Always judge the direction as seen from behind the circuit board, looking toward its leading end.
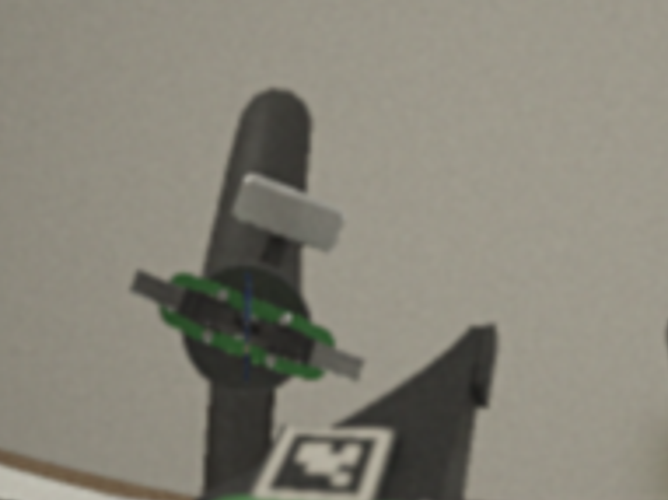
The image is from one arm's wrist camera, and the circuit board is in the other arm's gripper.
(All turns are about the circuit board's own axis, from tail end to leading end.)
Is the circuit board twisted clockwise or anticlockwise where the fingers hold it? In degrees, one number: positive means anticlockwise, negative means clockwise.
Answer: -20

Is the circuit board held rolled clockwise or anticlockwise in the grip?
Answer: Clockwise
